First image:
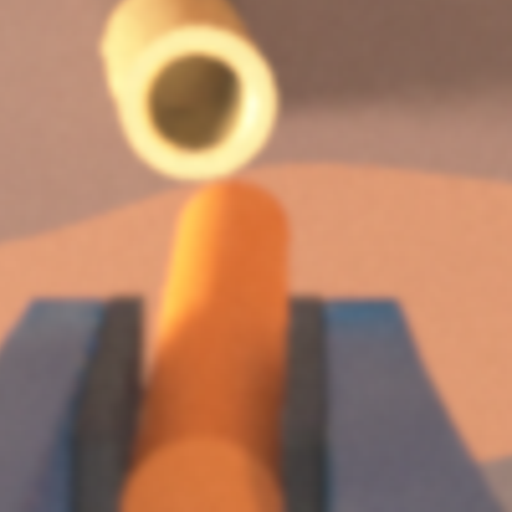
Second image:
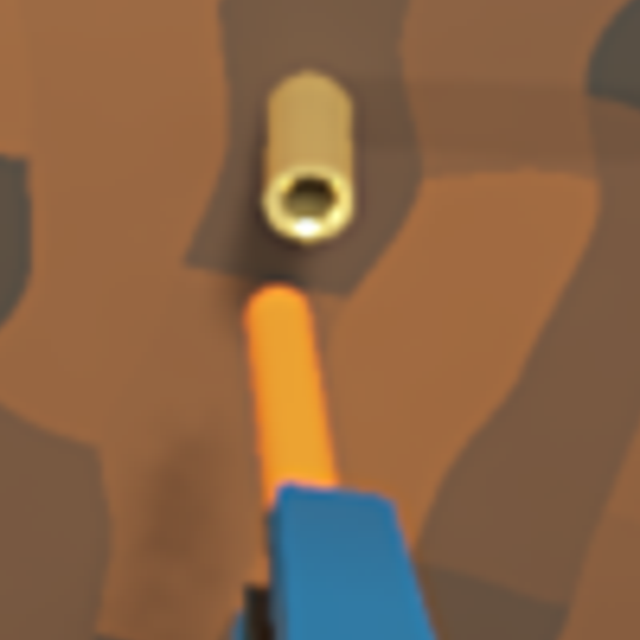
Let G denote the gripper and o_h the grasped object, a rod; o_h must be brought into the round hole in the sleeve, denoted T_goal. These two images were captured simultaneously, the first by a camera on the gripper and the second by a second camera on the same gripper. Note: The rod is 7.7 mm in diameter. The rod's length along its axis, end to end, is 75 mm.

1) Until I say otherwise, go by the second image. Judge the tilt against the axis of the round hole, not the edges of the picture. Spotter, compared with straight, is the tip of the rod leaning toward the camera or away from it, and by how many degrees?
Away from the camera, 5°

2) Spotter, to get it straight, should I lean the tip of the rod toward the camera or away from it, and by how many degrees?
Toward the camera, 5°

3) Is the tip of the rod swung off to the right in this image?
No.

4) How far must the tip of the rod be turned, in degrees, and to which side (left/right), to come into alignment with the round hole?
4 degrees, right

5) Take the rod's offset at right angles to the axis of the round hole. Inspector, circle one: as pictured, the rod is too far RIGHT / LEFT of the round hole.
Left

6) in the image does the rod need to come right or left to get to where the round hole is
right

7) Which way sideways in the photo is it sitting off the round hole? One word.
left
